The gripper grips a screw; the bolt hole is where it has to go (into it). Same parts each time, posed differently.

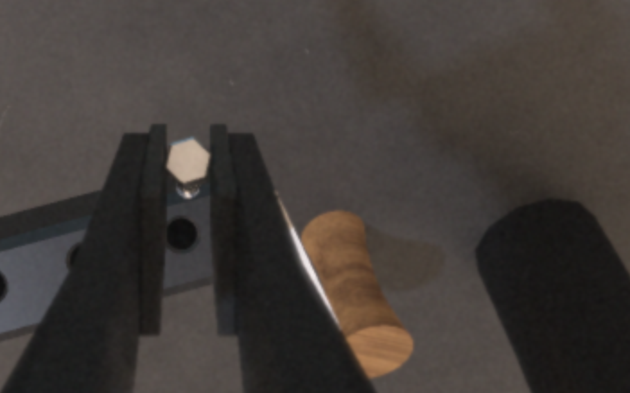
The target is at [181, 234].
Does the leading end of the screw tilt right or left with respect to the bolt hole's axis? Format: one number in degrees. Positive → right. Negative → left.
1.1
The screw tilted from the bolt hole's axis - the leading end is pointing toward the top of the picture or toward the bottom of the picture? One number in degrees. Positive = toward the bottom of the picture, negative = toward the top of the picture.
13.9
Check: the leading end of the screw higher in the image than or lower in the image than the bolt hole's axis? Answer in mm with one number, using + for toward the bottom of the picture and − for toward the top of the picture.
-8.0

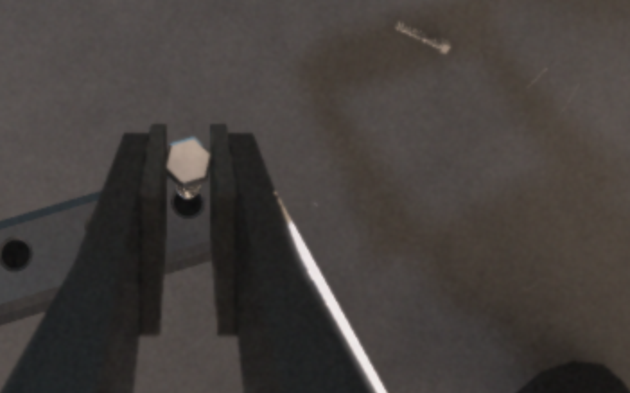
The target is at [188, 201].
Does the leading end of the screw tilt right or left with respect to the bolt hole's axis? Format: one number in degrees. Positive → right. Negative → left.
0.0
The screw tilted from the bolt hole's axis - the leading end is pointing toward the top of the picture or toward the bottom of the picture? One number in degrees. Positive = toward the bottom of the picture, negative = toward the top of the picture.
0.0
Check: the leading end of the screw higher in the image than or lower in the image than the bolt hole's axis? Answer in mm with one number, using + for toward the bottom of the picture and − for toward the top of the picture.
0.0

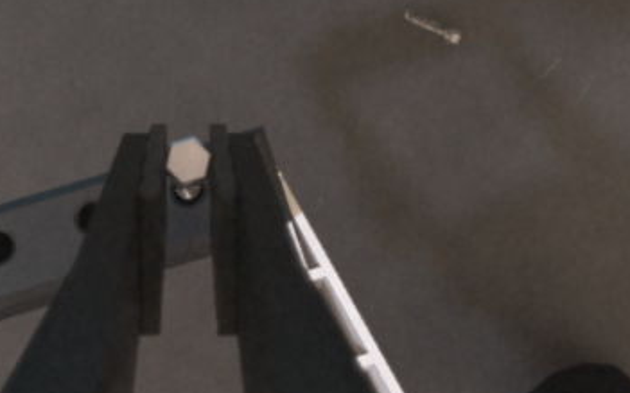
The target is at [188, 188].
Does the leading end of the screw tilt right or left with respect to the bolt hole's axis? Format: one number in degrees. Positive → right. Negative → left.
0.0
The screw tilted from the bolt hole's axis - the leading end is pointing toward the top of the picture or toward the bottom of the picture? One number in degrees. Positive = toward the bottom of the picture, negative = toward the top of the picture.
0.0
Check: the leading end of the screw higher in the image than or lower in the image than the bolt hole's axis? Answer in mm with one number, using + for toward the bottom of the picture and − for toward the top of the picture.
0.0

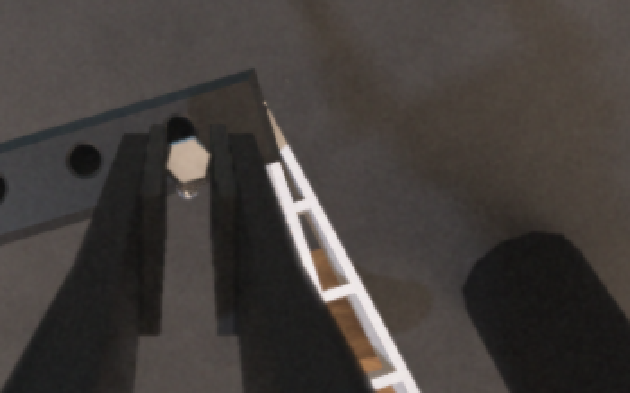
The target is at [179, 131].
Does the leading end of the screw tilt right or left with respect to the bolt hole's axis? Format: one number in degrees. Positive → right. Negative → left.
2.4
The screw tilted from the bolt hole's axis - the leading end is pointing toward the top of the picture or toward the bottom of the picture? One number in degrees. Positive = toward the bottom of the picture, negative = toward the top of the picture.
8.3
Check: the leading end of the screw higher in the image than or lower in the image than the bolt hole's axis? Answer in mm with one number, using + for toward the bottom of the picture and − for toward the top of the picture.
9.2

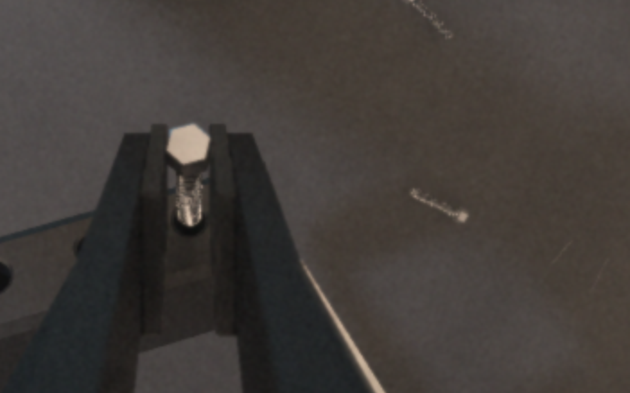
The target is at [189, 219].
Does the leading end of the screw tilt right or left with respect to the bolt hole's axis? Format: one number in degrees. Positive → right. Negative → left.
0.0
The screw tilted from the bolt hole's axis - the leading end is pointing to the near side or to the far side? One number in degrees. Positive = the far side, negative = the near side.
0.1
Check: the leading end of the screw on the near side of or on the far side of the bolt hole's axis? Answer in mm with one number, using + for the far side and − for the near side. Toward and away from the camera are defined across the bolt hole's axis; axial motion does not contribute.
0.1

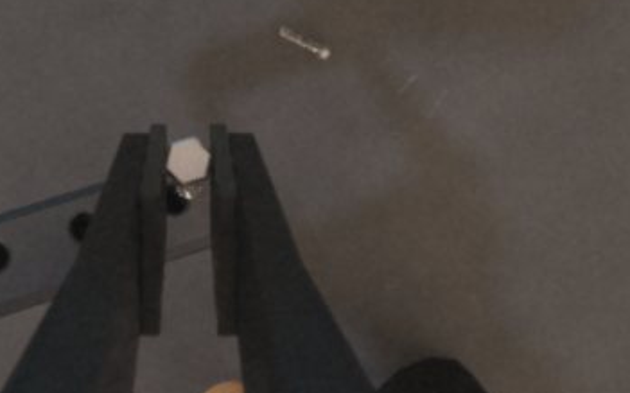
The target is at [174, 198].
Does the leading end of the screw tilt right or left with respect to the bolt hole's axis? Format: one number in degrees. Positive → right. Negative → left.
9.7
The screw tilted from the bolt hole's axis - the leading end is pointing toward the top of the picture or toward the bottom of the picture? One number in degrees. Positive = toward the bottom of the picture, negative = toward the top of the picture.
-0.6
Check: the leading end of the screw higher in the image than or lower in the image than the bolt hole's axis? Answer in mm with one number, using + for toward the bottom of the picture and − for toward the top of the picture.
-0.1

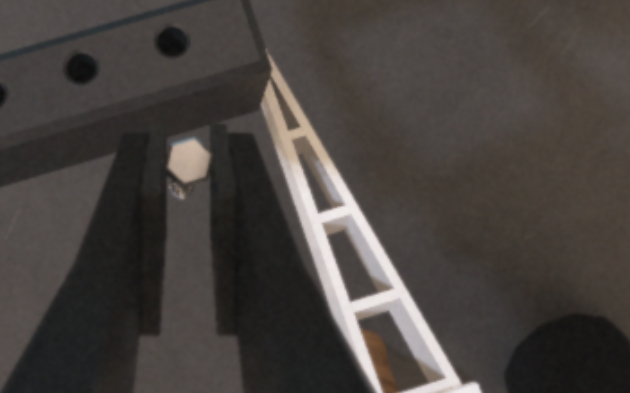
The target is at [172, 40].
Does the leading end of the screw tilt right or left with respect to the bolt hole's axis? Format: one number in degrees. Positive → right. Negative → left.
-2.5
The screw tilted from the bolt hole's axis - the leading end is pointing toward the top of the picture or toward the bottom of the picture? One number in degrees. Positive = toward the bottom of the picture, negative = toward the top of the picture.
-0.1
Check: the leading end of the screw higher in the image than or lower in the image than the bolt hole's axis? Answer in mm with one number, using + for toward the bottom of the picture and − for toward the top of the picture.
26.3

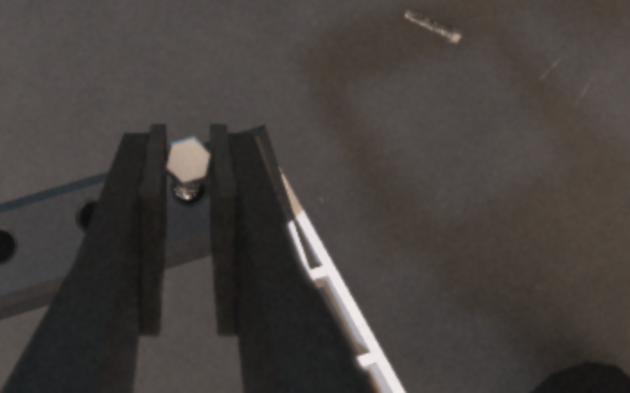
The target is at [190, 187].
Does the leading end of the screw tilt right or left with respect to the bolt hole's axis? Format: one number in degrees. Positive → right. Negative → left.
-0.6
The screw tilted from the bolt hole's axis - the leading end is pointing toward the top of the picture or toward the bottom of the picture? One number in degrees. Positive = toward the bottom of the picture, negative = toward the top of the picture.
0.3
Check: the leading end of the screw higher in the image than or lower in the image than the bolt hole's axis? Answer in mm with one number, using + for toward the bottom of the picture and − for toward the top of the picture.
0.2
